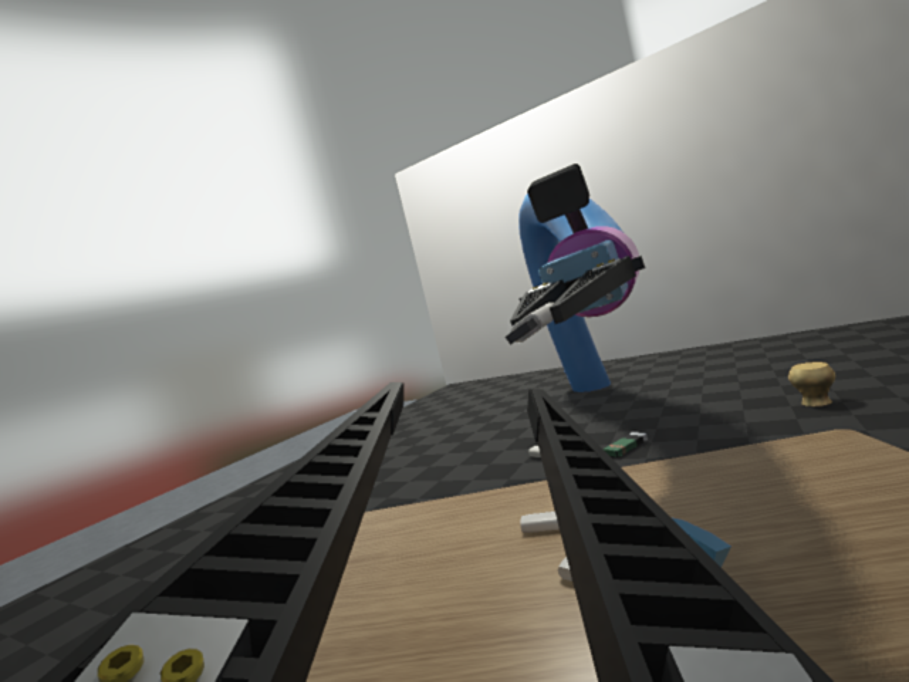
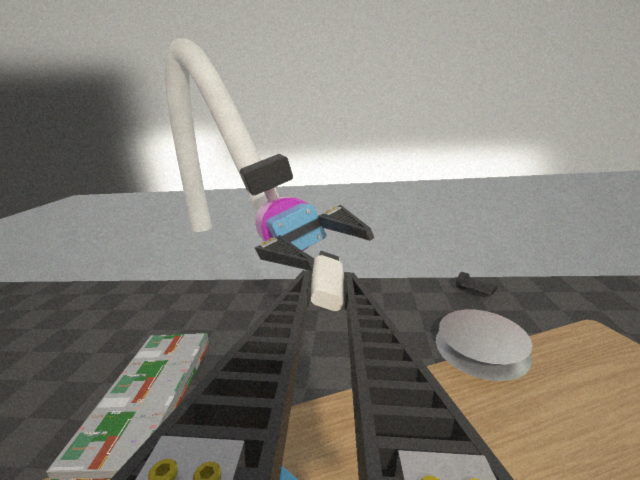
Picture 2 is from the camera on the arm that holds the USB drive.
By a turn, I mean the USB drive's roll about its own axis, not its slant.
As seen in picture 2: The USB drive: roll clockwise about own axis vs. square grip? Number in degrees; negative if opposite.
18
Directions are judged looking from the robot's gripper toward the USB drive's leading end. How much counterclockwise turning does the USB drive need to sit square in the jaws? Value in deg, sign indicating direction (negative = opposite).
18
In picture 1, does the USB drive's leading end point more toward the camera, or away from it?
toward
